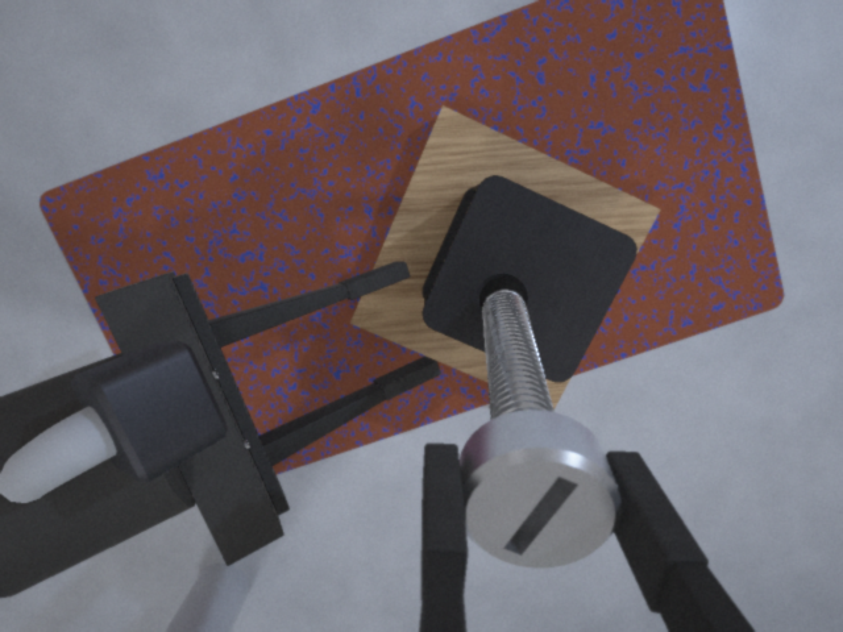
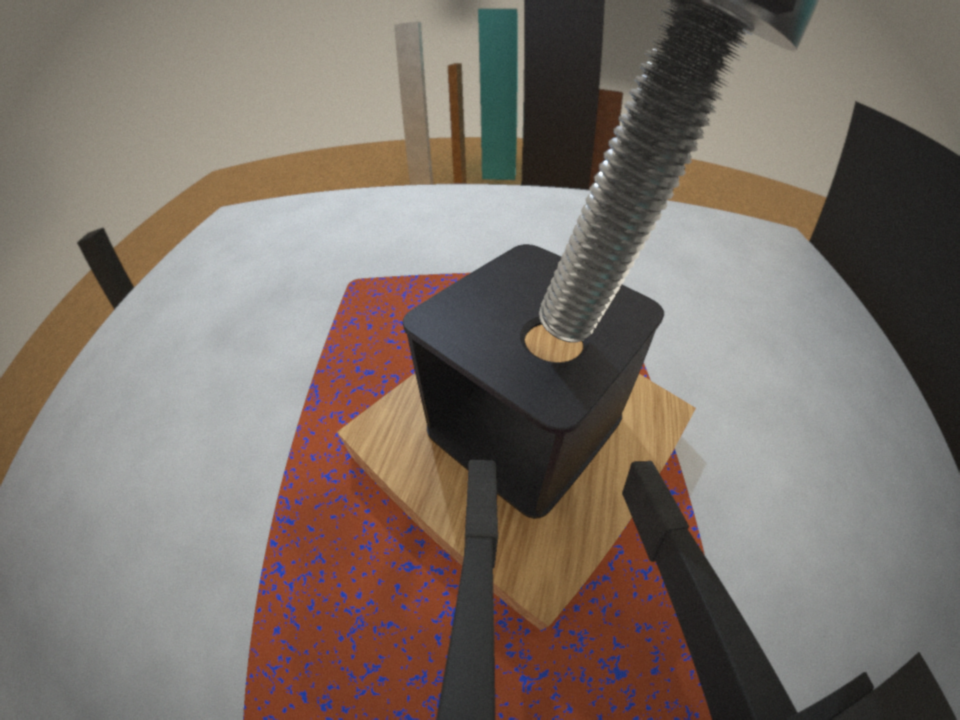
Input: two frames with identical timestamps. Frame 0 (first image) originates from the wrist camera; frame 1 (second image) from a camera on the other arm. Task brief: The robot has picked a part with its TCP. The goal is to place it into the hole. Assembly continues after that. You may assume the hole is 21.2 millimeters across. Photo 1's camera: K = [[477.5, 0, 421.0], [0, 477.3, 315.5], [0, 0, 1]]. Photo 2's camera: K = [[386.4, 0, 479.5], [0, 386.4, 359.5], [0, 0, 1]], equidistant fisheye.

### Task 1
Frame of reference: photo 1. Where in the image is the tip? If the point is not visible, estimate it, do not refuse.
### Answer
[504, 308]

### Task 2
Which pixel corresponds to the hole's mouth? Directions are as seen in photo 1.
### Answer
[501, 299]

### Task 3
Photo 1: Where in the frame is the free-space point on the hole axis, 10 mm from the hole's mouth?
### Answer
[505, 303]

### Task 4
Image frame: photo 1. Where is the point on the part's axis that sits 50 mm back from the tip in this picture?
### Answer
[513, 363]

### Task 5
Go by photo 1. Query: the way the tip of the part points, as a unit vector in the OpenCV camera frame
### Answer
[0.09, -0.42, 0.90]

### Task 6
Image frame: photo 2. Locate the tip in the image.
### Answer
[565, 320]

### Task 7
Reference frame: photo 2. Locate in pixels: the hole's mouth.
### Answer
[554, 337]

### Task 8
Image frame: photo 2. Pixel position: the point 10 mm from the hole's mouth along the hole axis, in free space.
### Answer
[558, 316]

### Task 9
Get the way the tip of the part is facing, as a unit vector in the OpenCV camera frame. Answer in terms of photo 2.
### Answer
[-0.17, 0.55, 0.82]

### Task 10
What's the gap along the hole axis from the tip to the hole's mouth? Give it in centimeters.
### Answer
0.9 cm

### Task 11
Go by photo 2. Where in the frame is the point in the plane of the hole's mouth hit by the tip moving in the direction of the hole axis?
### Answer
[562, 339]

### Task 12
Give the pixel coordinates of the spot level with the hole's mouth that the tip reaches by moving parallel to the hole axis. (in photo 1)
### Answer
[500, 305]

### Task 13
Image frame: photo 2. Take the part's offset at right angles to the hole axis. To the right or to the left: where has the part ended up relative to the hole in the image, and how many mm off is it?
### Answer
To the right, 3 mm

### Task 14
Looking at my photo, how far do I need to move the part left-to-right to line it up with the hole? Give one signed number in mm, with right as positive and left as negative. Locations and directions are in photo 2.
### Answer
-3 mm

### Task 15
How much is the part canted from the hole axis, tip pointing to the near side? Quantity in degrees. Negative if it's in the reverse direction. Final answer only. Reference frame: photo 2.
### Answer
-6

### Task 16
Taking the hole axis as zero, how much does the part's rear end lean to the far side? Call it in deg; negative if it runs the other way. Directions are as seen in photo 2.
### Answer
-6

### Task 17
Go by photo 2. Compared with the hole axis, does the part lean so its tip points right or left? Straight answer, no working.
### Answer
left

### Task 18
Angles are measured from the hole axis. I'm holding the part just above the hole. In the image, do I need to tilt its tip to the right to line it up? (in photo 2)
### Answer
Yes

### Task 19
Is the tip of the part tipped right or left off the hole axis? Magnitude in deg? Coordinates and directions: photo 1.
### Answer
right, 5 degrees

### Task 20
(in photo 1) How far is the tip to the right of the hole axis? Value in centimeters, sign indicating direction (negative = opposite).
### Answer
0.0

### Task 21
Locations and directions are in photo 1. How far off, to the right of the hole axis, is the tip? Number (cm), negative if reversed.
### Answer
0.0
